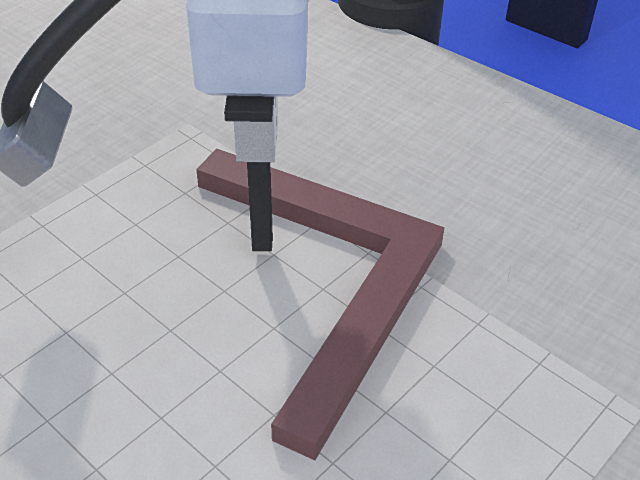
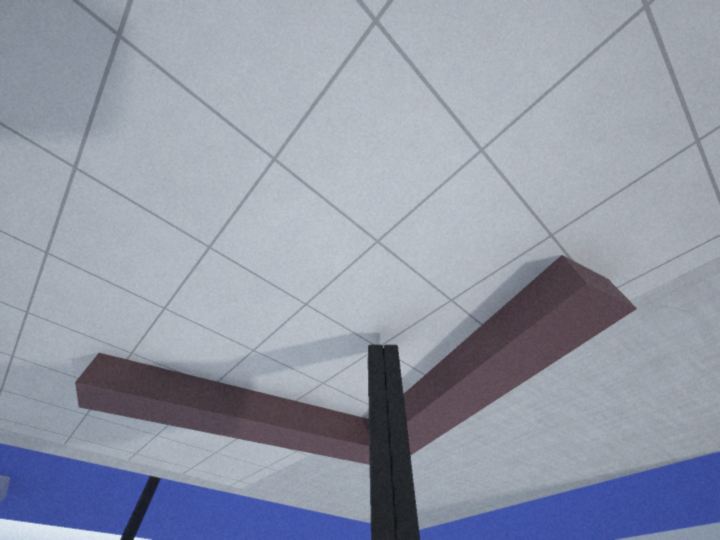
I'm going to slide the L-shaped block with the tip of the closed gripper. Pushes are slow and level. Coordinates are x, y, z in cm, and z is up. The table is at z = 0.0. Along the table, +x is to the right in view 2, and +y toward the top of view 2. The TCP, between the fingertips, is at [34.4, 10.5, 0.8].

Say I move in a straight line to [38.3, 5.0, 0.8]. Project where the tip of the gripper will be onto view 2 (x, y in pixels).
[450, 416]

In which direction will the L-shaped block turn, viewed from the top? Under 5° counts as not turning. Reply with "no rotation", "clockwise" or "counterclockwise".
clockwise

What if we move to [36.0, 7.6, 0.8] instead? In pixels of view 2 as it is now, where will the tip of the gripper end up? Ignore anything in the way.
[414, 389]

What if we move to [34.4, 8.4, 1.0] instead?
[380, 383]
